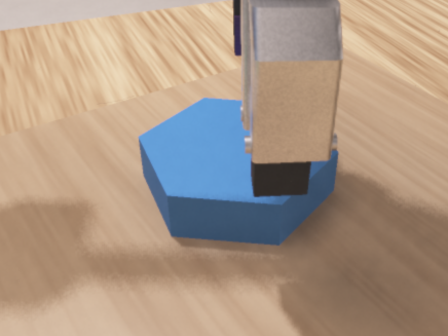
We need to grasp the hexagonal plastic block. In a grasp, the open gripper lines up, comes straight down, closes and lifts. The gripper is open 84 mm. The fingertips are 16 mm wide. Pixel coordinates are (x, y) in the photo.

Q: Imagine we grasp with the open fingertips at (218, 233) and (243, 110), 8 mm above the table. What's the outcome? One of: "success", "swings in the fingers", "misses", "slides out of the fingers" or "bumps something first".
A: success
